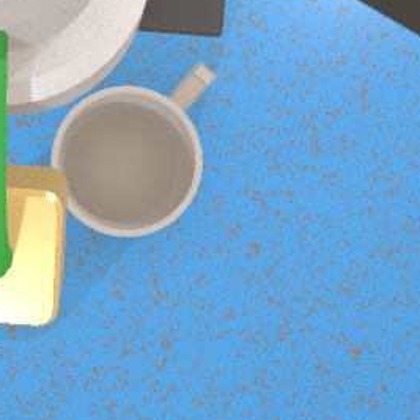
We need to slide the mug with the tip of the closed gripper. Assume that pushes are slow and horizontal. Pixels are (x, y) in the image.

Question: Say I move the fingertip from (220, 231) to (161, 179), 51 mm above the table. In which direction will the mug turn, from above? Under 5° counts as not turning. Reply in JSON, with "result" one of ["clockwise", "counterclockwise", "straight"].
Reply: {"result": "straight"}
